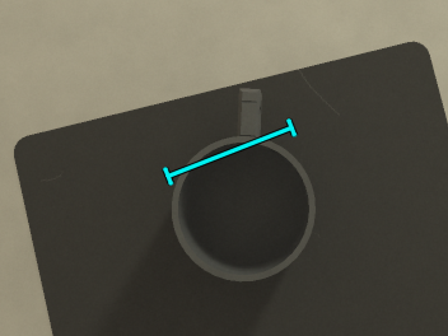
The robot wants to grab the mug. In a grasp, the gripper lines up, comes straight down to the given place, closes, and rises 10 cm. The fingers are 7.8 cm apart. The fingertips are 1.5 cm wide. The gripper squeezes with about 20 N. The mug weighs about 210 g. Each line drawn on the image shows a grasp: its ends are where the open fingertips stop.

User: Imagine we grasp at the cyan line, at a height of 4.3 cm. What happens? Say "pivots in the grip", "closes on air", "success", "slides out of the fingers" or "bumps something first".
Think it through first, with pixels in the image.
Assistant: Open fingertips: [168, 176] and [291, 127]
Way in: clear.
The fingers overlap it by 4.1 cm from their tips.
Width at the pads: 5.6 cm
Once gripped, the pads press on it head-on.
Weight: about 210 g
Center of mass: [246, 196], 2.9 cm horizontally from the middle of where it's gripped
The pads can hold that.
Answer: success
